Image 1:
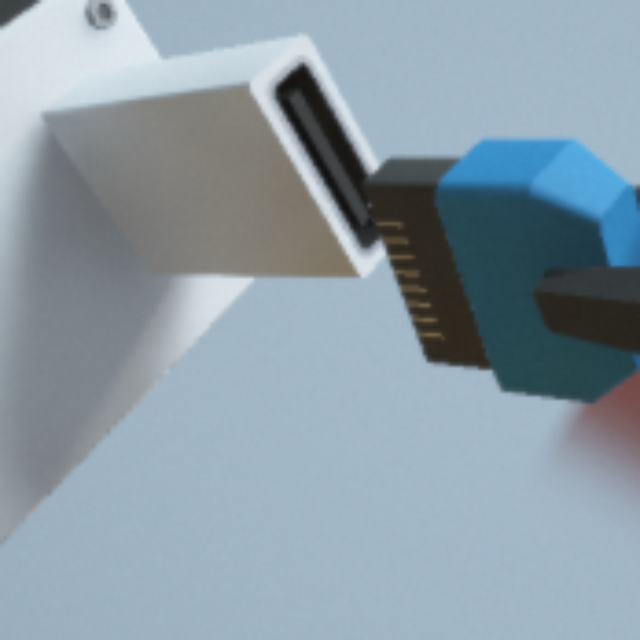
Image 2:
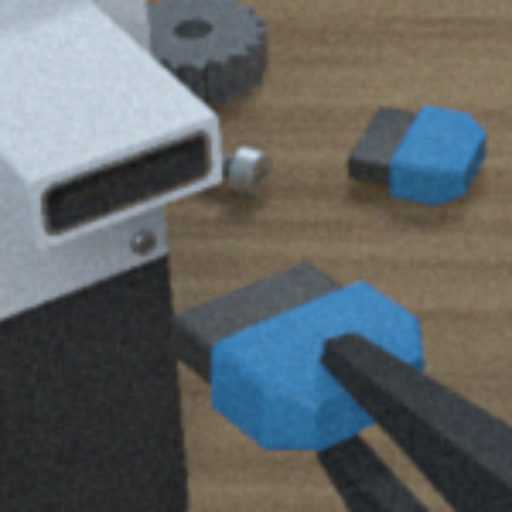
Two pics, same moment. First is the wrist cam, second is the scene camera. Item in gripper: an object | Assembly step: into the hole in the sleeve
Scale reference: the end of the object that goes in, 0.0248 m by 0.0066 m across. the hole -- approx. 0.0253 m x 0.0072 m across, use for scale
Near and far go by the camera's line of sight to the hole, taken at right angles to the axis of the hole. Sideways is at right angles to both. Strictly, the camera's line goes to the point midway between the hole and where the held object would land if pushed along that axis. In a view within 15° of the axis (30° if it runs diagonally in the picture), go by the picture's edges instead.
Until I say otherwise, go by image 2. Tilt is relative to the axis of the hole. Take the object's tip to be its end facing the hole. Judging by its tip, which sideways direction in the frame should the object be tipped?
Right
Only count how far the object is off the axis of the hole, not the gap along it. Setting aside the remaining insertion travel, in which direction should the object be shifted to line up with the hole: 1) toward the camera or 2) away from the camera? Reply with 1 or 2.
1
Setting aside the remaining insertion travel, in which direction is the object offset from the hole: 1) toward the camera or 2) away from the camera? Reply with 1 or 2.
2
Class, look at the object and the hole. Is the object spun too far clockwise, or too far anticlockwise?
clockwise
